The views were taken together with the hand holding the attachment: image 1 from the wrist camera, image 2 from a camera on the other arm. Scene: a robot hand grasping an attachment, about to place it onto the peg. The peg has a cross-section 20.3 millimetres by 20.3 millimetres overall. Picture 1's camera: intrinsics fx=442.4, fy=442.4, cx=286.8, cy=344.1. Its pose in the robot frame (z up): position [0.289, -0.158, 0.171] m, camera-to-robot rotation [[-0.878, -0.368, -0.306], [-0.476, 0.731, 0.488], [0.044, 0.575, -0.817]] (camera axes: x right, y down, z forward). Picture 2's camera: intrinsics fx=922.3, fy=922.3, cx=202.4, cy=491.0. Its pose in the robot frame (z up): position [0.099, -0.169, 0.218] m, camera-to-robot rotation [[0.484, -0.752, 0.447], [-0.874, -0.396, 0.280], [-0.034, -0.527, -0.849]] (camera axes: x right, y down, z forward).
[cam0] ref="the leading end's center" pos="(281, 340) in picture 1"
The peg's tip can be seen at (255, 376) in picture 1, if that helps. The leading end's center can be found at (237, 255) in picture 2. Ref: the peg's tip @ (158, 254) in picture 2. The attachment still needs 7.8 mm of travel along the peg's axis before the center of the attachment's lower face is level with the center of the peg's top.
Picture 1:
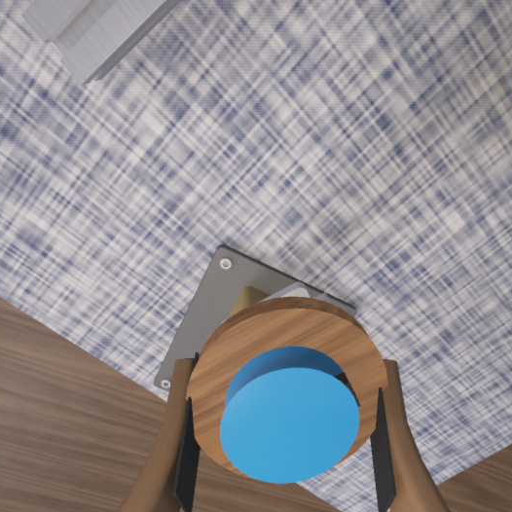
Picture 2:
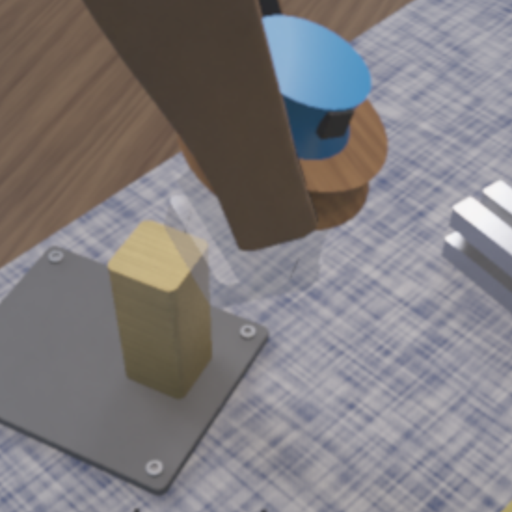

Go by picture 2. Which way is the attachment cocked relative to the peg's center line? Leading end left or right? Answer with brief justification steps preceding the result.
Leading end at (237, 255)
50 mm back along its center line: (302, 75)
If it were straight, that would be at (237, 69)
The difference has a component of 65.1 px right
At about 5.0 px/mm, that's 65.1 / 5.0 = 13.0 mm
Its back end leans asin(13.0 / 50) = 15° that way, so its leading end points left
Answer: left

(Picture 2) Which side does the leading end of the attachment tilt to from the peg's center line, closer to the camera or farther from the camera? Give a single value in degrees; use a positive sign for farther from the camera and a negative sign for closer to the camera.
1

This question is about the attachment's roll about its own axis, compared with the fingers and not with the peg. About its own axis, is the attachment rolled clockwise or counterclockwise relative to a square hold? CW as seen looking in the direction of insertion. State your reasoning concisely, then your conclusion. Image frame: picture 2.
Across its leading end, its midline runs from (186, 265) to (287, 245)
Square in the fingers, that would run from (180, 244) to (294, 266)
So it's rolled about 28° counterclockwise
Answer: counterclockwise

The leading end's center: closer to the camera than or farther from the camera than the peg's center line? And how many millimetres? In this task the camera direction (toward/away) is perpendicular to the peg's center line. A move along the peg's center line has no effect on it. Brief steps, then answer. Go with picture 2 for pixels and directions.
Picture 2: leading end at (237, 255), peg at (158, 254)
Picture 1: leading end at (281, 340), peg at (255, 376)
Let g be the gap along the axis, d the offset away from picture 2's camera, and s the offset to the right in picture 2
s ≈ 20.1 mm
In picture 2 it looks -2.0 mm out along the axis: 0.72 g + 0.69 d - 0.04 s = -2.0
In picture 1 it looks 7.8 mm across the axis (right is positive): -0.99 d - 0.11 s = 7.8
Solving: g = 8.0 mm, d = -10.1 mm
Answer: 10.1 mm closer

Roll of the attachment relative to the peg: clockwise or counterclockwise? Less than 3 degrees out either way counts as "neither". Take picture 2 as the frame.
clockwise

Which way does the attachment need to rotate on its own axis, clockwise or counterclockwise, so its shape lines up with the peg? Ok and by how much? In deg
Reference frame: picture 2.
34 degrees counterclockwise
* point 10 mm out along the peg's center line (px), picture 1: (255, 395)
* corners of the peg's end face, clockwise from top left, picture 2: (144, 217), (211, 242), (172, 293), (104, 266)
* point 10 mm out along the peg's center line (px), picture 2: (155, 224)
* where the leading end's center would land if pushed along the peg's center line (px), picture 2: (238, 278)
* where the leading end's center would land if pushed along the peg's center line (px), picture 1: (280, 327)
